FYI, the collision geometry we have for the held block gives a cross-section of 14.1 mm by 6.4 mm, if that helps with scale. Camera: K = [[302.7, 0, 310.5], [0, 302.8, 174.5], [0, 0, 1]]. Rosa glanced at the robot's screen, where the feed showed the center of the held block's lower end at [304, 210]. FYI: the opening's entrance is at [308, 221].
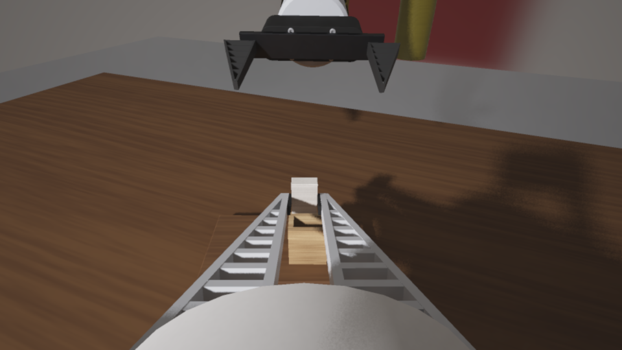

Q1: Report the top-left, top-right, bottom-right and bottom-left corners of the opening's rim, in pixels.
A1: [293, 215], [322, 215], [323, 227], [293, 227]

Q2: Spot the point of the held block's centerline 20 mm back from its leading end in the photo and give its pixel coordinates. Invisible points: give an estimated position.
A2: [304, 181]

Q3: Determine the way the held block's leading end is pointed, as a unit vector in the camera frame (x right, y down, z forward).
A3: [-0.02, 0.83, 0.56]

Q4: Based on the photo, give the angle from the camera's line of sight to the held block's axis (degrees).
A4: 49°

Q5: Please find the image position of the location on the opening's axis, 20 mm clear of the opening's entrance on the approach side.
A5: [308, 194]

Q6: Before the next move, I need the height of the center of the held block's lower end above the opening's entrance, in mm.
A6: 7.0 mm

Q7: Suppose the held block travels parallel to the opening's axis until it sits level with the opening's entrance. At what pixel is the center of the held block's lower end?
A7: [304, 219]

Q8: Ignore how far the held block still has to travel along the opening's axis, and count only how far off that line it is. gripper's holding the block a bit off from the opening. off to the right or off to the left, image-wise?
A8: to the left

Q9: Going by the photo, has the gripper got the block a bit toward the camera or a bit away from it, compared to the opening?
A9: A bit away from the camera, 1.9 mm.

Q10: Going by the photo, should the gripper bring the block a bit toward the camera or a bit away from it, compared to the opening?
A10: A bit toward the camera, 1.9 mm.

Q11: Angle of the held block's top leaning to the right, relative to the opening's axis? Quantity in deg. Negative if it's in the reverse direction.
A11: 0

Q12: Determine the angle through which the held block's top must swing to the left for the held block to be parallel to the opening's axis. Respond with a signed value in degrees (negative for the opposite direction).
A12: 0

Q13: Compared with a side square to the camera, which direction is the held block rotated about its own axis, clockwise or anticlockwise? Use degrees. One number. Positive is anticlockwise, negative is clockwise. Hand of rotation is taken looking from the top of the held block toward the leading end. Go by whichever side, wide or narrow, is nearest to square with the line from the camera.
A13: 0
